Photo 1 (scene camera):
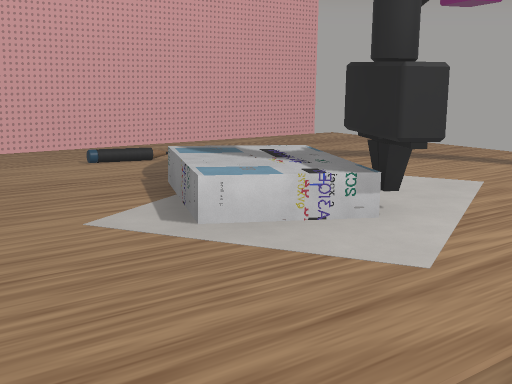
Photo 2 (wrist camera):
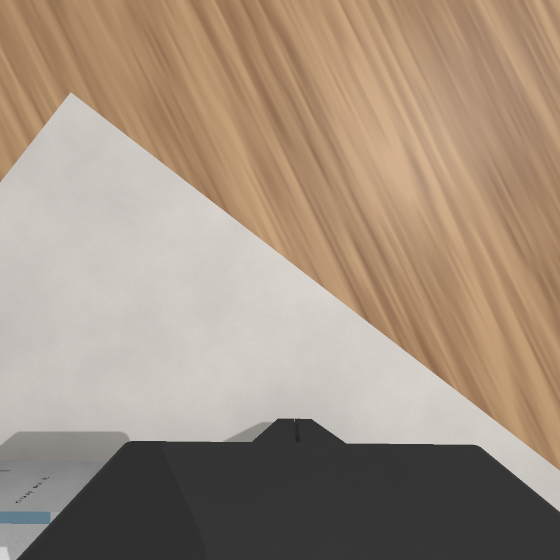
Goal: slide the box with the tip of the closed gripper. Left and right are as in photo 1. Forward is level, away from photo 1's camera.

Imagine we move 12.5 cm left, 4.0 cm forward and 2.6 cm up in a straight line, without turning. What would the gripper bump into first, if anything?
The box
